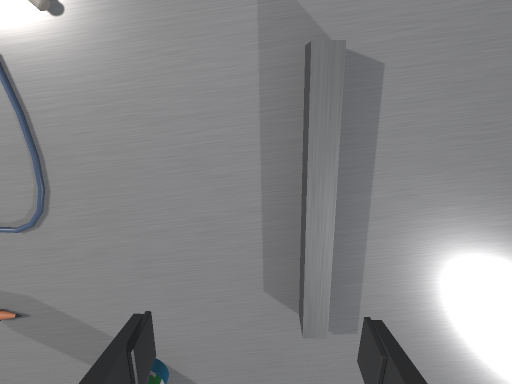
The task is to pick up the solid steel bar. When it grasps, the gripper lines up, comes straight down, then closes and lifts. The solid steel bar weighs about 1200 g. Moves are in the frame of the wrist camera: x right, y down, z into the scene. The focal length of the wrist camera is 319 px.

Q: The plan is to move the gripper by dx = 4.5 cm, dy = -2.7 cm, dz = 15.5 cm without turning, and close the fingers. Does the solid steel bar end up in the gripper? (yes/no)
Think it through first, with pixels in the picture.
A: Open fingertips: (271, 214) and (352, 216)
Their height above the table: 1.3 cm
Way in: clear.
The fingers overlap it by 1.7 cm from their tips.
Width at the pads: 2.2 cm
Once gripped, the pads press on it head-on.
Weight: about 1200 g
Center of mass: (317, 206), 0.9 cm horizontally from the middle of where it's gripped
The pads can hold that.
Answer: yes

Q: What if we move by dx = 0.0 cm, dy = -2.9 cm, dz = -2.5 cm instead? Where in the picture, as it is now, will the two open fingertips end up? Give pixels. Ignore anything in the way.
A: (122, 259) and (395, 265)

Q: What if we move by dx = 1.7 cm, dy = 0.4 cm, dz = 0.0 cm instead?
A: (206, 344) and (412, 350)

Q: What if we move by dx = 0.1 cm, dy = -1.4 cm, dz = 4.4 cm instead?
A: (186, 260) and (330, 264)

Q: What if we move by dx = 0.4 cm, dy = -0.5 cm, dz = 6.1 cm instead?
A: (200, 270) and (328, 273)
